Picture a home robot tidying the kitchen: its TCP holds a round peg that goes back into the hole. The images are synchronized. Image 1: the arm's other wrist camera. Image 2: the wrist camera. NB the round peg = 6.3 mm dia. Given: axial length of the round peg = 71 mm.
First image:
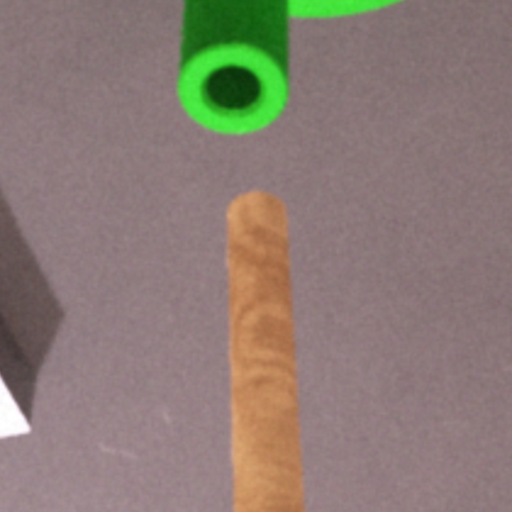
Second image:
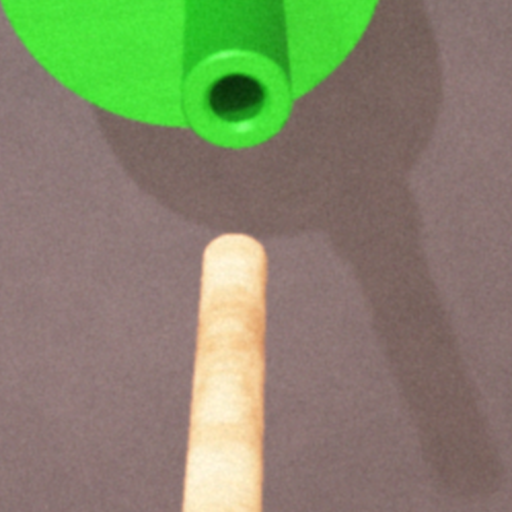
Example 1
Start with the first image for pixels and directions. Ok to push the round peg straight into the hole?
No. Tilt the round peg's back end 2 degrees to the left, pivoting on its tip. Shift the round peg 3 mm to the left and 3 mm further from the camera. Then push it straight in.
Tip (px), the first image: (257, 214)
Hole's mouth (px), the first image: (233, 91)
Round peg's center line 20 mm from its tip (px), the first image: (262, 353)
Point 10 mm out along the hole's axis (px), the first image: (231, 146)
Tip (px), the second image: (235, 259)
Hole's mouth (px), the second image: (236, 102)
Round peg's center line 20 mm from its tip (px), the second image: (228, 397)
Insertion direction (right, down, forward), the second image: [-0.01, -0.56, 0.83]
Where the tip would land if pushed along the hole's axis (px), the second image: (233, 132)
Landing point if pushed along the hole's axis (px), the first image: (259, 72)
